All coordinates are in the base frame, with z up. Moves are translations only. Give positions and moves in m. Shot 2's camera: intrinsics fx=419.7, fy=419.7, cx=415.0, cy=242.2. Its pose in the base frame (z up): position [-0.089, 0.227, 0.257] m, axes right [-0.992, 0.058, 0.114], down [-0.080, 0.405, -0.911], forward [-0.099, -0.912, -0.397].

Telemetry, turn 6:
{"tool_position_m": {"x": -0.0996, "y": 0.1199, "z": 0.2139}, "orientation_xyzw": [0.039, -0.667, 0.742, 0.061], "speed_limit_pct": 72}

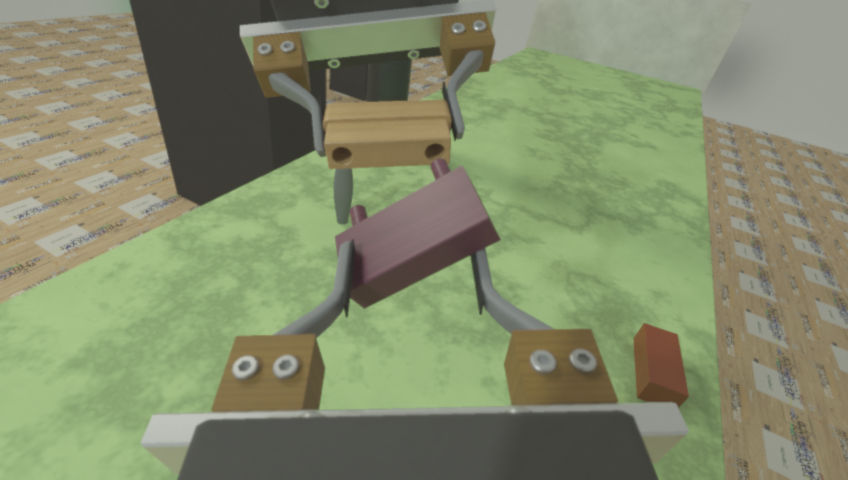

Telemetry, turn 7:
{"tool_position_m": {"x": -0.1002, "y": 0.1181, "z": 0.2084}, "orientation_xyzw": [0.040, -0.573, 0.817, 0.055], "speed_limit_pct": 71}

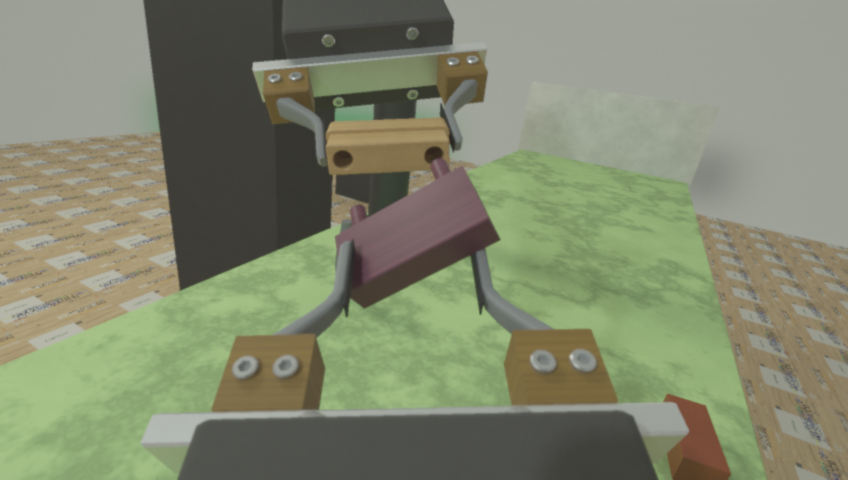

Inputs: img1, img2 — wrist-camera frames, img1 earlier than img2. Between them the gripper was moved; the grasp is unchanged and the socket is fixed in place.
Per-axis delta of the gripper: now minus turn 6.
{"x": -0.0006, "y": -0.0018, "z": -0.0055}
